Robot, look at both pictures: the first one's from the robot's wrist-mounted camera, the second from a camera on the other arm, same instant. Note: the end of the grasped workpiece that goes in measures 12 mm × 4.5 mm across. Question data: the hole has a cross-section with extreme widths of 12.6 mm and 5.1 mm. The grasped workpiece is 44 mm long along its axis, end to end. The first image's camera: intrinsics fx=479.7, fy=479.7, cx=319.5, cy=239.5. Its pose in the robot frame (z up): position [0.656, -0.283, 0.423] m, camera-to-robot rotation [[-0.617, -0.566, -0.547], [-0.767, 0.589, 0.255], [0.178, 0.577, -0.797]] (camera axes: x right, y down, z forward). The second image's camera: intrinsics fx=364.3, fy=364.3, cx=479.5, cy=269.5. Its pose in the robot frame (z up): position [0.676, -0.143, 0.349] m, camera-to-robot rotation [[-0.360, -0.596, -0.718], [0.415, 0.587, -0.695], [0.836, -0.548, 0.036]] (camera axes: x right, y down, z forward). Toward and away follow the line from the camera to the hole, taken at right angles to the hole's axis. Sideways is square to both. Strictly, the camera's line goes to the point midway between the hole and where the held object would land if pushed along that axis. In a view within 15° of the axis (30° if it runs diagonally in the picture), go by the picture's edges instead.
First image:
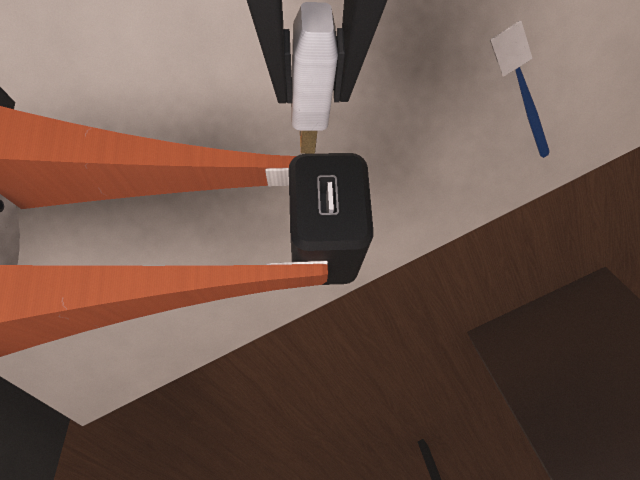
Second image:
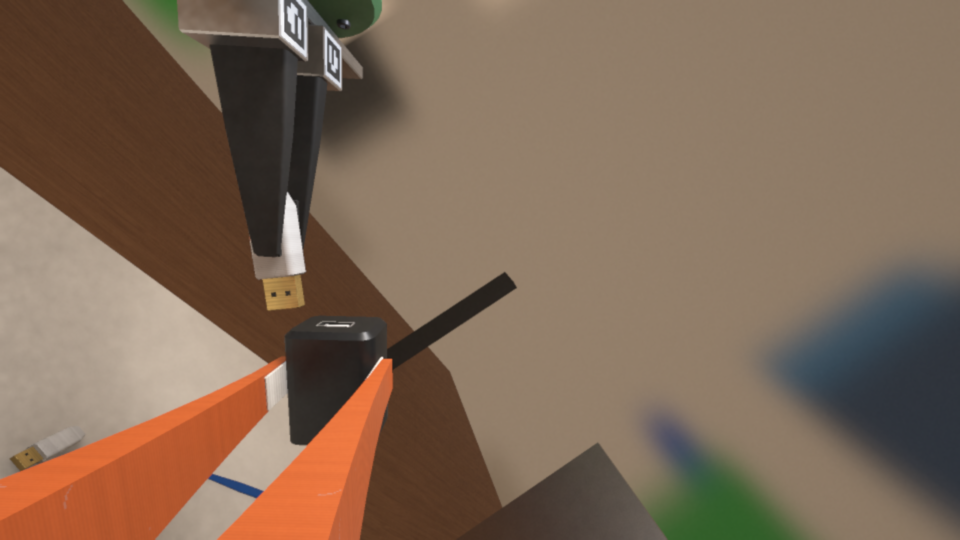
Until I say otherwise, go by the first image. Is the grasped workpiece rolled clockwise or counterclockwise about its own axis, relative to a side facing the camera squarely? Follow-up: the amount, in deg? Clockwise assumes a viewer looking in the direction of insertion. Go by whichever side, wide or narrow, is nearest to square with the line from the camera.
6° counterclockwise
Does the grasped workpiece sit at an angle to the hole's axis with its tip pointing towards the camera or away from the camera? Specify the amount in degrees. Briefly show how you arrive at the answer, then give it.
Tip at (307, 138)
30 mm back along its center line: (313, 62)
If it were straight, that would be at (308, 73)
The difference has a component of 12.0 px away from the camera
At about 3.21 px/mm, that's 12.0 / 3.21 = 3.7 mm
Its back end leans asin(3.7 / 30) = 7° that way, so its tip points towards the camera
So: 7° towards
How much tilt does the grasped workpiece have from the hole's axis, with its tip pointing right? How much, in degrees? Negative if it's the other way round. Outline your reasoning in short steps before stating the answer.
Tip at (307, 138)
30 mm back along its center line: (313, 62)
If it were straight, that would be at (308, 73)
The difference has a component of 3.6 px right
At about 3.93 px/mm, that's 3.6 / 3.93 = 0.9 mm
Its back end leans asin(0.9 / 30) = 2° that way, so its tip points left
So: -2
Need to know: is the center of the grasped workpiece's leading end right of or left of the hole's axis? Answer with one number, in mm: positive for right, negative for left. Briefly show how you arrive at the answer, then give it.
Tip at (307, 138), hole at (327, 194)
Gap along the axis ≈ 7.7 mm
Pushed straight in, it lands at (306, 151)
Its miss has a component of 24.2 px left
Scale that way ≈ 3.11 px/mm
Offset = 24.2 / 3.11 = 7.8 mm
So: -7.8
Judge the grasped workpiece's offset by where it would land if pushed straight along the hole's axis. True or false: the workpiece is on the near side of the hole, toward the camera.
False
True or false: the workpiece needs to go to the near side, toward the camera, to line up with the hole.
True
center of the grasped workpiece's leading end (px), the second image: (286, 307)
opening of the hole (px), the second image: (335, 324)
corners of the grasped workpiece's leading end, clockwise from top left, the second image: (267, 310), (274, 308), (305, 305), (299, 307)
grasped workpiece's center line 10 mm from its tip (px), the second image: (282, 281)
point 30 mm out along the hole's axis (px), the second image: (333, 248)
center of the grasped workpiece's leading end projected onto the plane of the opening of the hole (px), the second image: (287, 327)
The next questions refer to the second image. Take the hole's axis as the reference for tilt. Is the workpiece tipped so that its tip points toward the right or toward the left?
Its tip points toward the right.
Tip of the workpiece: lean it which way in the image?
Left
